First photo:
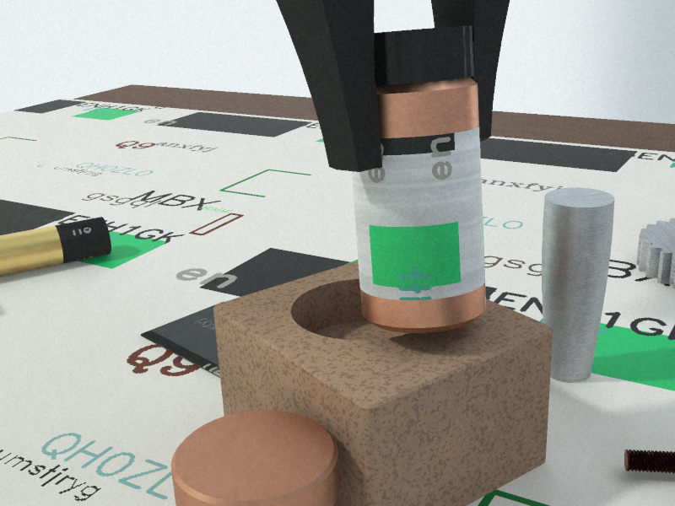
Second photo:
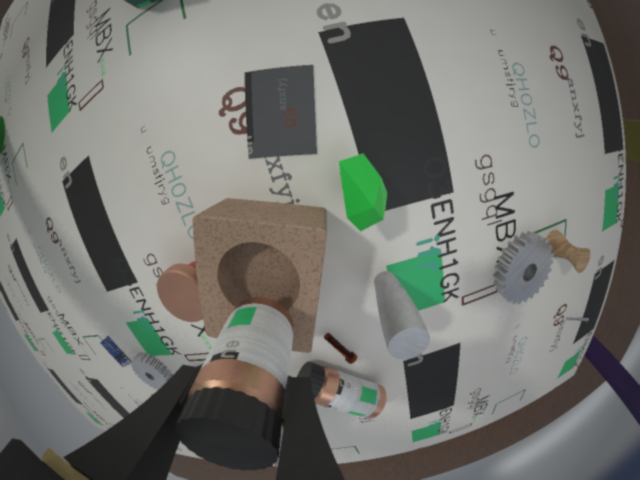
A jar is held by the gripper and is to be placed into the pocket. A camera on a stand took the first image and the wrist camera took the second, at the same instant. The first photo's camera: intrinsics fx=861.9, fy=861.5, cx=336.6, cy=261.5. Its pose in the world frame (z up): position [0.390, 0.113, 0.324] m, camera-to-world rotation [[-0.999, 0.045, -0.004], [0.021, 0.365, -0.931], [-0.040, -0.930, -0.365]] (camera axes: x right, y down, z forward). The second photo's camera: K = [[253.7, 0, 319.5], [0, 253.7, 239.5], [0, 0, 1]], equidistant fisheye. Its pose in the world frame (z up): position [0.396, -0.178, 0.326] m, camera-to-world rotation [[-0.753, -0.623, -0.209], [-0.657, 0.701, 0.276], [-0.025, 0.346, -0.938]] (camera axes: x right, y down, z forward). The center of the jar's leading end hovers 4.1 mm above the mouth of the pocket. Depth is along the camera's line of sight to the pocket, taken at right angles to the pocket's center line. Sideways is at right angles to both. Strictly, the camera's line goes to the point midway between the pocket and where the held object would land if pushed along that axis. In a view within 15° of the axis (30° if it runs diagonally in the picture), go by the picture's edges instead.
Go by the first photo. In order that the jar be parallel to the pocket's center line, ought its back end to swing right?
Yes
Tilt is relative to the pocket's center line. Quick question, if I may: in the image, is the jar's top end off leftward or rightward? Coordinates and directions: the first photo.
It is off 3° leftward.
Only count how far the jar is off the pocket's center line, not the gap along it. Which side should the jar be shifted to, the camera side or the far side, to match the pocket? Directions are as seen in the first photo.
The far side, 14.9 mm.
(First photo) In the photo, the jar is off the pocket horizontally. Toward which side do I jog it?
The left side
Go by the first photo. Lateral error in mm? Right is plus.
16.3 mm
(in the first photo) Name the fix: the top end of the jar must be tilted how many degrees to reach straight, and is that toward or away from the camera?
7 degrees toward the camera
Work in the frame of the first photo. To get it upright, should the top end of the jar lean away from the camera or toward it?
toward
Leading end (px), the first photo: x=424, y=315
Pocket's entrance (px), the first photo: x=364, y=307
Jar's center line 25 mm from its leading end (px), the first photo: x=418, y=223
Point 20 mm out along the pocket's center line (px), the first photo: x=362, y=241
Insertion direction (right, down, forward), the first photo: [0.04, 0.93, 0.37]
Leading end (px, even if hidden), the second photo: x=262, y=323
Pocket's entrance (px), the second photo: x=257, y=282
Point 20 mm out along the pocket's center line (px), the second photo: x=245, y=306
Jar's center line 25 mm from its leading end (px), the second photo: x=252, y=353
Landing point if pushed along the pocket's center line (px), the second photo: x=263, y=318
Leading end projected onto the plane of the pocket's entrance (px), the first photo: x=424, y=329
